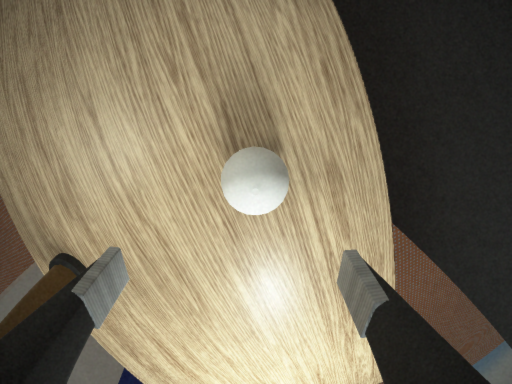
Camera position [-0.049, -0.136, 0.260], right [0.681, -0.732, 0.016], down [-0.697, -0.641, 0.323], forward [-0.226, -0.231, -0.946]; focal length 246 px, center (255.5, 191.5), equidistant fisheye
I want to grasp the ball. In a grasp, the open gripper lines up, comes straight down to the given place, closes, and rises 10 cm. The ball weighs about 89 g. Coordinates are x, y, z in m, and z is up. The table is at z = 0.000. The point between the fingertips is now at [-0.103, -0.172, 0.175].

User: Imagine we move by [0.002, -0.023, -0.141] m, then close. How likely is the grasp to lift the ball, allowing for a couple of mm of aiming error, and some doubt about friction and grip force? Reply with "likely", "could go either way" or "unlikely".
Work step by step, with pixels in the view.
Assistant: Open fingertips: [209, 193] and [309, 193]
Their height above the table: 0.035 m
Way in: clear.
The fingers overlap it by 0.030 m from their tips.
Width at the pads: 0.064 m
Once gripped, the pads press on it about 15° from head-on.
Weight: about 89 g
Center of mass: [255, 180], 0.012 m horizontally from the middle of where it's gripped
The pads can hold that.
Answer: likely

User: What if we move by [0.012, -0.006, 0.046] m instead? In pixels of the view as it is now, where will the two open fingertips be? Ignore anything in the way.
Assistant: [100, 334] and [417, 329]

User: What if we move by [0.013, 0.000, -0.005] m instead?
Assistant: [141, 242] and [357, 243]

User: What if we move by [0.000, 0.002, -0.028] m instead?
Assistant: [142, 233] and [320, 235]

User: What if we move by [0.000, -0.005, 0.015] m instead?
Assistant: [121, 291] and [357, 294]
